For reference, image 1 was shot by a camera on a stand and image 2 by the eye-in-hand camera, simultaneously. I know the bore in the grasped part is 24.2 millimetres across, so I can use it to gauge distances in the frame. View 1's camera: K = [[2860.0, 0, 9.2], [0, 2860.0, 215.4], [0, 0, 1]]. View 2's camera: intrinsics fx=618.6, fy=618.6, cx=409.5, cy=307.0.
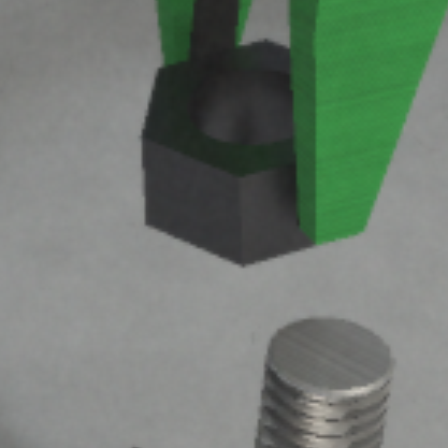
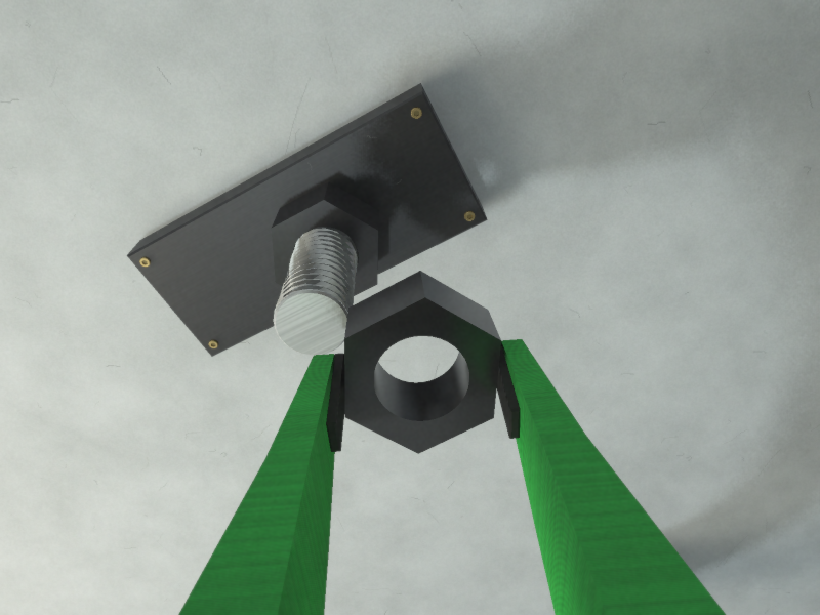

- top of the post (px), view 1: (331, 352)
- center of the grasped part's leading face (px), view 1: (255, 195)
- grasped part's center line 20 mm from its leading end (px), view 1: (253, 107)
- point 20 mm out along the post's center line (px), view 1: (344, 263)
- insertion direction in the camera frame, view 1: [-0.05, 0.82, 0.57]
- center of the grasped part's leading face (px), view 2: (417, 344)
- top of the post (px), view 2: (311, 324)
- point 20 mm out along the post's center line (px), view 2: (304, 362)
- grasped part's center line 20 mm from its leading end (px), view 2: (421, 379)
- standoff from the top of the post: 0.0147 m
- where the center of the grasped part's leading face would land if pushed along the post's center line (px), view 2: (415, 318)
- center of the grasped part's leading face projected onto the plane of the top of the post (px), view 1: (248, 259)

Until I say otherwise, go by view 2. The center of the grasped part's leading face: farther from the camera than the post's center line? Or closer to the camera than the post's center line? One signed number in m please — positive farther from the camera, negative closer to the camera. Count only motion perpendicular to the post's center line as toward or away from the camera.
-0.0046

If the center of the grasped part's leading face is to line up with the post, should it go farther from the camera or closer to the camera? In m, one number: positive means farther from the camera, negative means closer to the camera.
0.0046

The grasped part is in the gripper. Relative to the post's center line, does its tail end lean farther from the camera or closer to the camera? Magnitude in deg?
closer, 8 degrees

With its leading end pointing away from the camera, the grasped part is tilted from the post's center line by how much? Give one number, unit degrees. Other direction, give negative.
8

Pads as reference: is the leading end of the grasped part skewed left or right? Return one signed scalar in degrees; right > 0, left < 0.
-1

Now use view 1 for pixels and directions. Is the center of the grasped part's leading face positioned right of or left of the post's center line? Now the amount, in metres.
left, 0.0176 m

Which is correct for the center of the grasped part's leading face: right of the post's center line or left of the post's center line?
left
